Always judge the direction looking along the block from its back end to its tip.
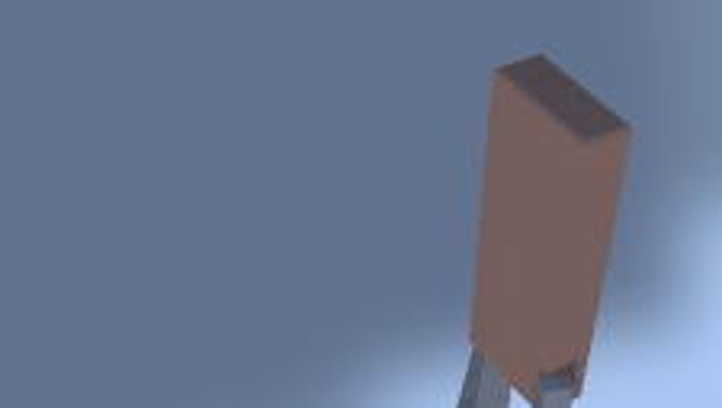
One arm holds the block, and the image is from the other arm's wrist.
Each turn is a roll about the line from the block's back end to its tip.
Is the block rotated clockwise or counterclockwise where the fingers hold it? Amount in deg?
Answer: clockwise, 19°
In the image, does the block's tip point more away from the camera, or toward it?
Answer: toward
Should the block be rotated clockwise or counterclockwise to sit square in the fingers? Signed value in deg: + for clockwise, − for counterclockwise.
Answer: -19
